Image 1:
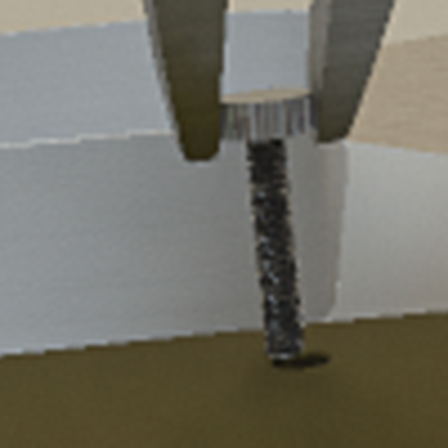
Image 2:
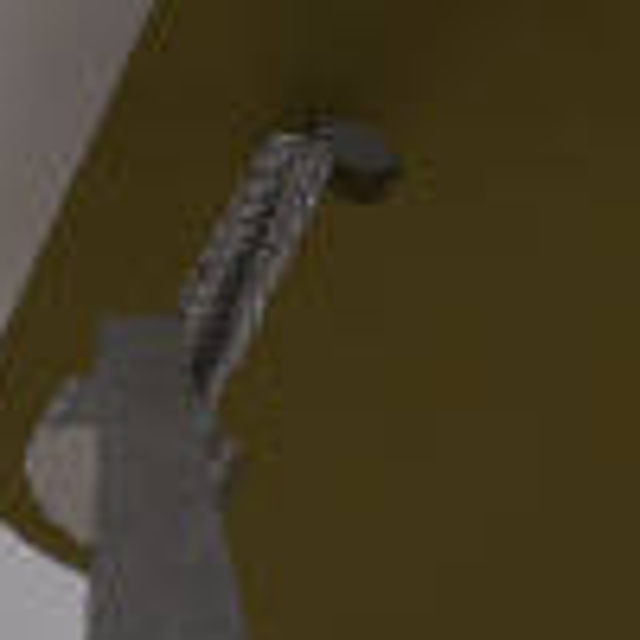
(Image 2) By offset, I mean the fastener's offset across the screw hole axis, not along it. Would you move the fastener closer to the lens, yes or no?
Yes
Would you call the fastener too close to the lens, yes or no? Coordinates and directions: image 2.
No
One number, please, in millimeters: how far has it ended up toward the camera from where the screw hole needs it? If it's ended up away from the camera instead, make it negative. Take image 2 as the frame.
-1.5 mm
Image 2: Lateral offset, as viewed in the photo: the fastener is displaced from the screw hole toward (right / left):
Left
